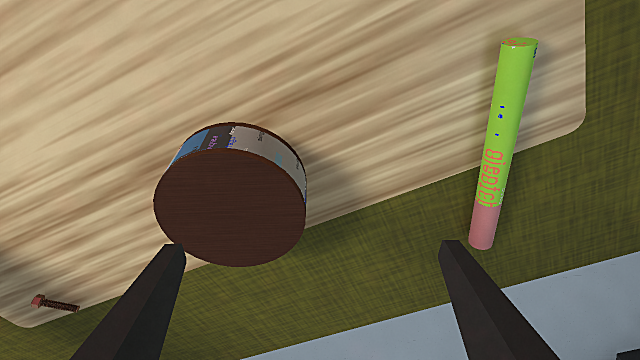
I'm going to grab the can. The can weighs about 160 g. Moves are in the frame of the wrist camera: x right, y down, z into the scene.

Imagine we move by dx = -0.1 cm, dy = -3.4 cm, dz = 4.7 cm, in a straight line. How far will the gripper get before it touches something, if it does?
About 5.1 cm
